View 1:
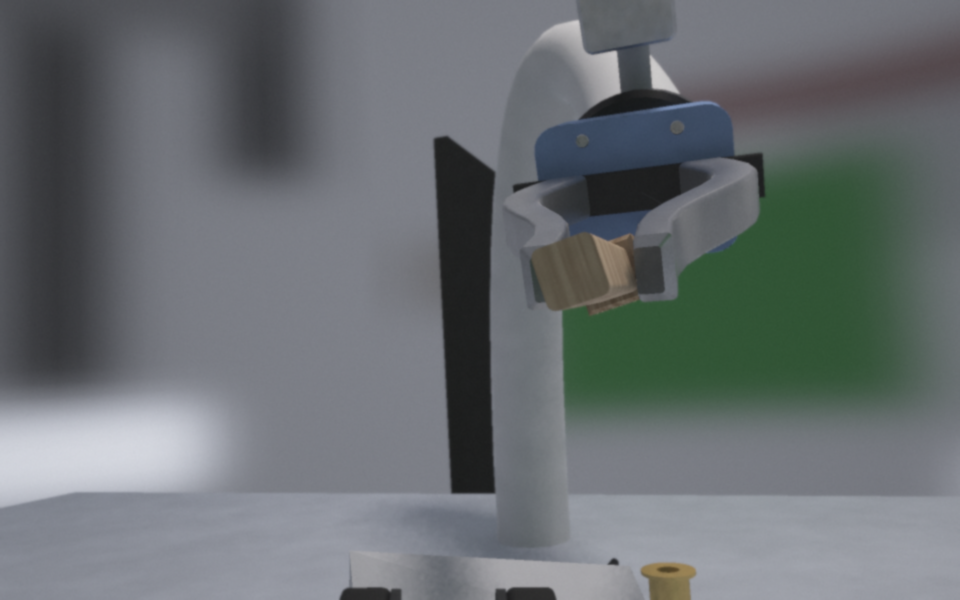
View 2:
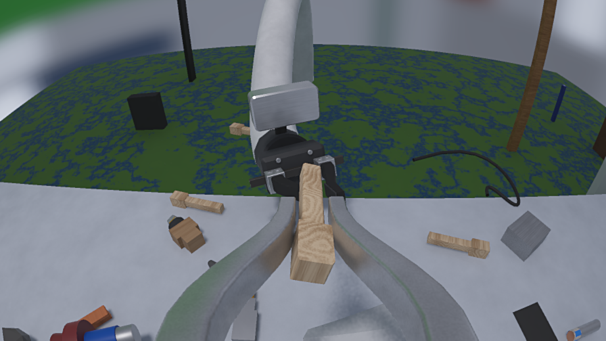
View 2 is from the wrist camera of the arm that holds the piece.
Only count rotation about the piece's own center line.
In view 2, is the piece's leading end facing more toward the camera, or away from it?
Away
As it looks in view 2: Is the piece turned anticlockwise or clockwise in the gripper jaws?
Clockwise
